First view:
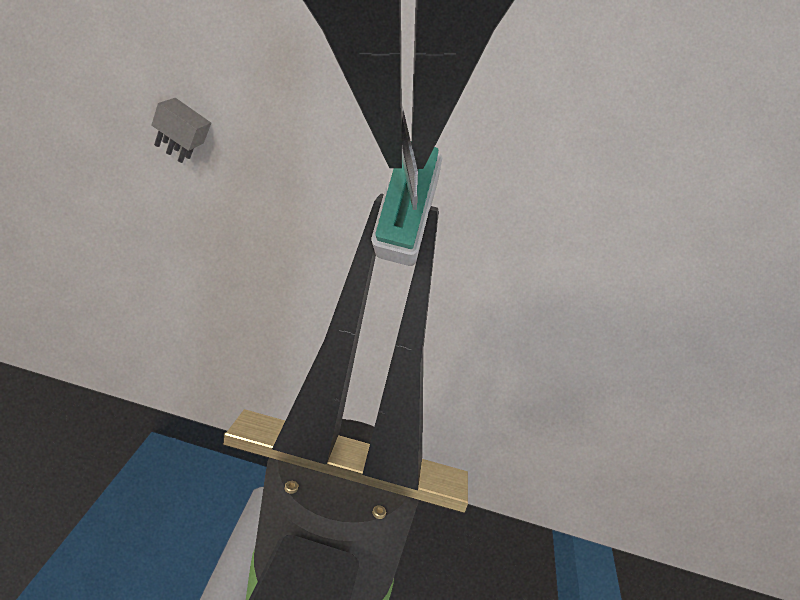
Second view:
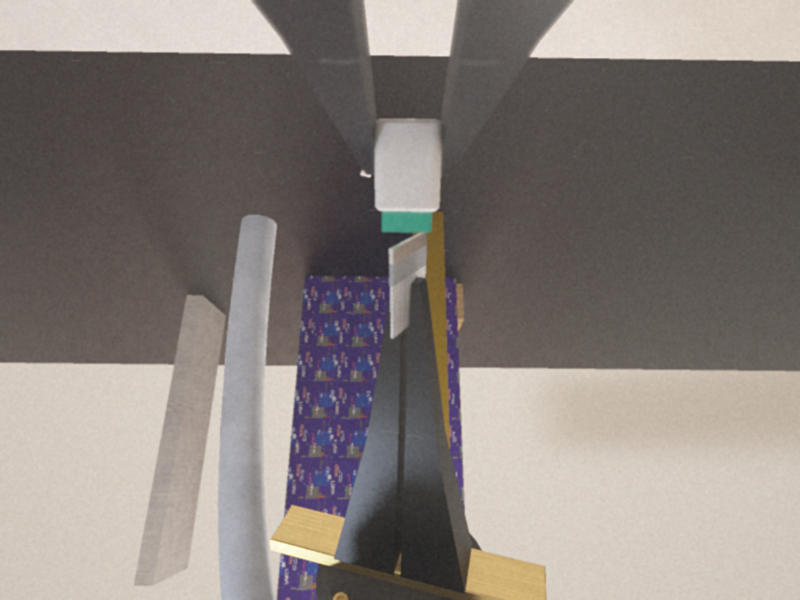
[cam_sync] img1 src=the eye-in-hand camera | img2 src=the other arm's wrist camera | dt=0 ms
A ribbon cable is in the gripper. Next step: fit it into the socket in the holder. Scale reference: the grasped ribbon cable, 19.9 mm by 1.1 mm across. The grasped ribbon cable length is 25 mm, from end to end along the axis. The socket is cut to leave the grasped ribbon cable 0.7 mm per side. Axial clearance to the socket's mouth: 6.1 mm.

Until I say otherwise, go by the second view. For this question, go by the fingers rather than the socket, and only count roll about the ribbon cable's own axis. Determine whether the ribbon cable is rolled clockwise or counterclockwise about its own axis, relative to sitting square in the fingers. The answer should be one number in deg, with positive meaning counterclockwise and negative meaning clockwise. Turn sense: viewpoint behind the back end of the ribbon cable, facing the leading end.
13

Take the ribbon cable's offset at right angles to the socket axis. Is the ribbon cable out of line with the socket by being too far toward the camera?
No

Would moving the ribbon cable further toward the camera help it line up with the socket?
Yes

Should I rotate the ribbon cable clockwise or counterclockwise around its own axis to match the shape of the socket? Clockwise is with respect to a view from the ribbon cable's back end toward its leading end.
Clockwise
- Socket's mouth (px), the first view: [407, 191]
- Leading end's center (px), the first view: [407, 175]
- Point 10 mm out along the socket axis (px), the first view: [407, 178]
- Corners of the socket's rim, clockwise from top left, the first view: [412, 156], [420, 158], [402, 227], [393, 225]
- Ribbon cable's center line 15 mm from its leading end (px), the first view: [406, 150]
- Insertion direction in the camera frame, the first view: [0.01, 0.13, 0.99]
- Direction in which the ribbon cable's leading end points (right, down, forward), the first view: [0.02, 0.15, 0.99]
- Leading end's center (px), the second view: [409, 239]
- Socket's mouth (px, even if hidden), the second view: [406, 218]
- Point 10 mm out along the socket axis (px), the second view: [406, 255]
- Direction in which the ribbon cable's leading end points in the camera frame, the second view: [0.00, -0.93, -0.38]
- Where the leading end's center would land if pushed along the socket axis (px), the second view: [409, 216]
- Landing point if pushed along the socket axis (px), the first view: [407, 184]

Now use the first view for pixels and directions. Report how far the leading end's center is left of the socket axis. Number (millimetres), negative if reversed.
0.1
